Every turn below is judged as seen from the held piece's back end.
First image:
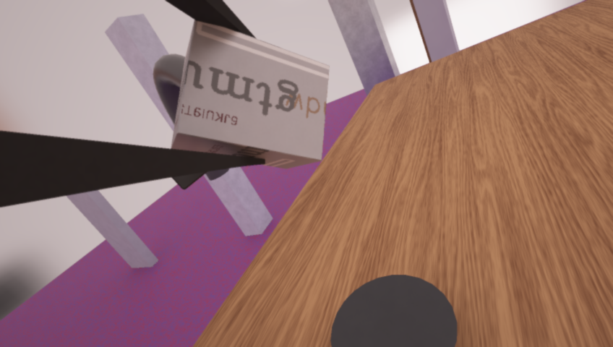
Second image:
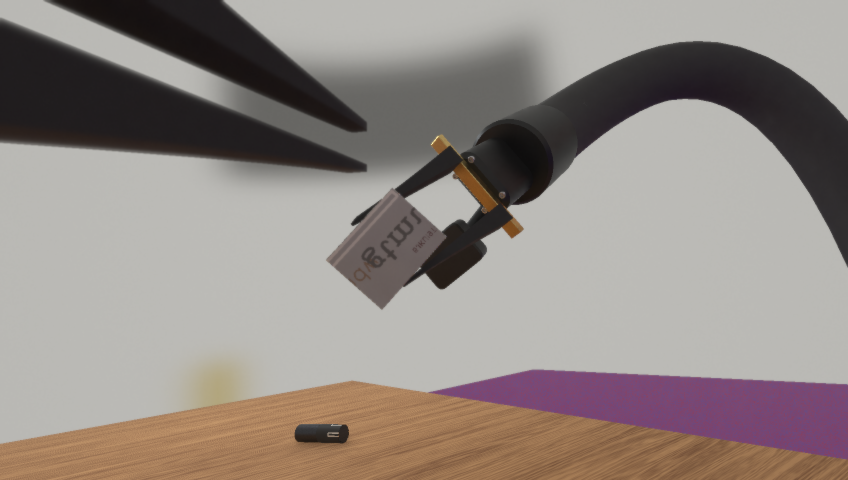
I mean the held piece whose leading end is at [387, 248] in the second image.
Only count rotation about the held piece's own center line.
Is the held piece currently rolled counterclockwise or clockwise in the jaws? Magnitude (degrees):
clockwise, 8°
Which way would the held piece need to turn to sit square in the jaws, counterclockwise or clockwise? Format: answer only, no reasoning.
counterclockwise
